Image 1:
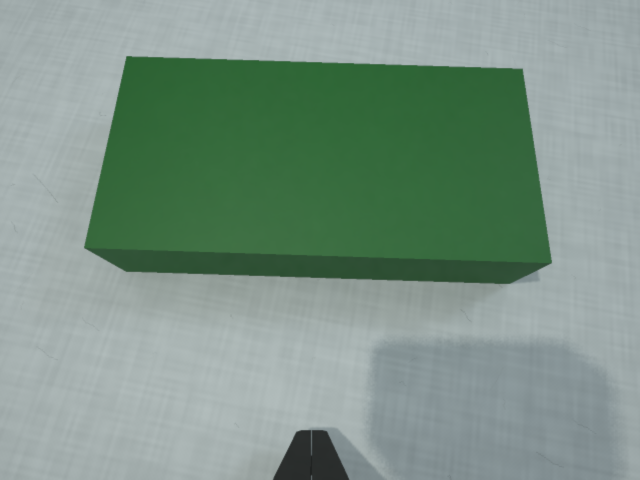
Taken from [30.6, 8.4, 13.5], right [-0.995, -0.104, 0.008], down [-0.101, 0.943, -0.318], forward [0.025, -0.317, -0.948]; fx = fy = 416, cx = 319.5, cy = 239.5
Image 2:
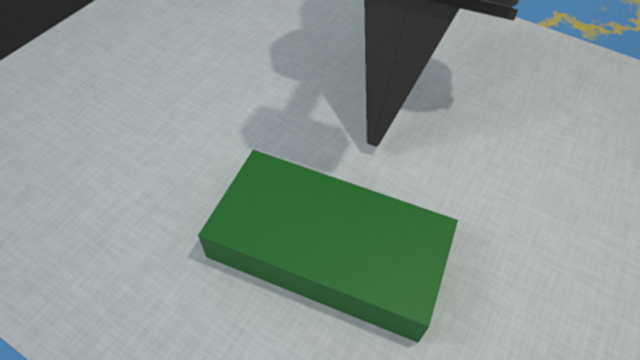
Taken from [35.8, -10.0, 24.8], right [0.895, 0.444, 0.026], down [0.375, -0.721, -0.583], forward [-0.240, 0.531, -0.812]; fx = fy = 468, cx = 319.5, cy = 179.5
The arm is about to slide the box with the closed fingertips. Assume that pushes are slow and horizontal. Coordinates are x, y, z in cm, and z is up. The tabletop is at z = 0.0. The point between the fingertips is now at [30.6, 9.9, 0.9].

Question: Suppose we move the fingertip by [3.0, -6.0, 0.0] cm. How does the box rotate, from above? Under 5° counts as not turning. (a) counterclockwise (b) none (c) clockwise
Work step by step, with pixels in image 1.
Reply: The push goes from [311, 438] to [240, 223].
In image 1, it goes mostly up.
The center of mass is at [320, 171]. Projected to the push's height, it's at [320, 177].
The push's line passes left of the center of mass.
Pushing up, left of the center of mass, turns it clockwise.
Answer: c
